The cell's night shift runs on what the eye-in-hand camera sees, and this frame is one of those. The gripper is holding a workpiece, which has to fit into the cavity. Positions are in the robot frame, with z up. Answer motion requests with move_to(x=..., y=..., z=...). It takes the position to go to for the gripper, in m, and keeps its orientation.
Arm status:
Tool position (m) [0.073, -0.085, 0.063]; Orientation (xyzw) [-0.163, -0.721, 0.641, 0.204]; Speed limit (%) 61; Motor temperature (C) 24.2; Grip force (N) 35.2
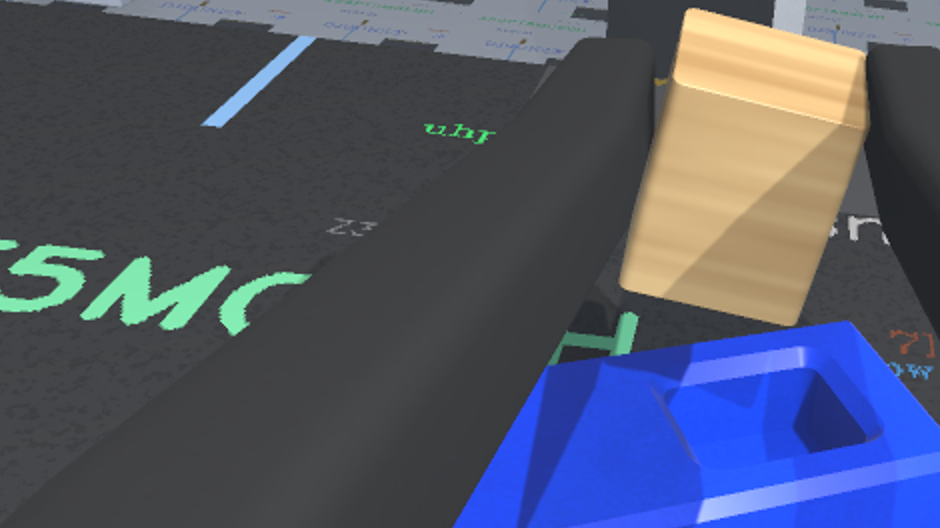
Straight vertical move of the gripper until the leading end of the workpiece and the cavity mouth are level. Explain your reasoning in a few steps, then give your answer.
Now at [0.073, -0.085, 0.063]
Move by [0.000, 0.000, -0.022]
x: 0.073 + 0.000 = 0.073
y: -0.085 + 0.000 = -0.085
z: 0.063 - 0.022 = 0.041
Final answer: move_to(x=0.073, y=-0.085, z=0.041)
